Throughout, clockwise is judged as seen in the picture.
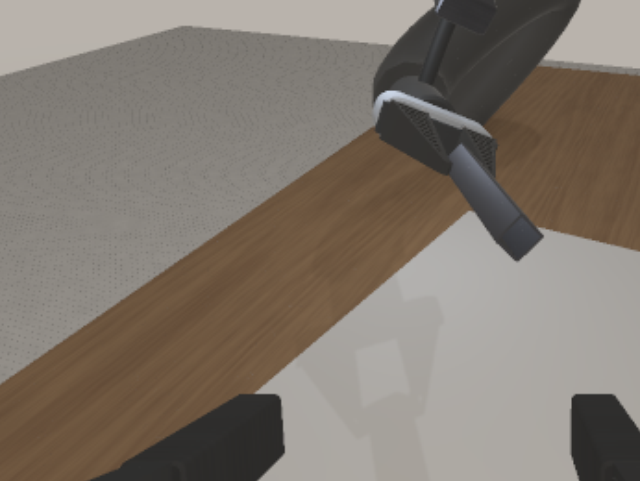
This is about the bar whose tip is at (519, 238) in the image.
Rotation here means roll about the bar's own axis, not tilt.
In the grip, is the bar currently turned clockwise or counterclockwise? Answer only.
clockwise
